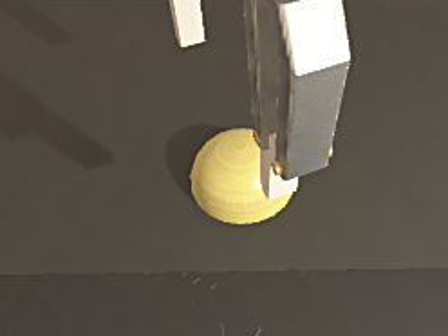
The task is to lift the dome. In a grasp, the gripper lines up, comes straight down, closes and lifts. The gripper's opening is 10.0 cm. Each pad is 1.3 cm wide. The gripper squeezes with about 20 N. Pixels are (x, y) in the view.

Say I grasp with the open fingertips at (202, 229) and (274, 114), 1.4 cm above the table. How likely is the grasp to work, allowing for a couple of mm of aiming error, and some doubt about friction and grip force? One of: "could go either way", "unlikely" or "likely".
could go either way
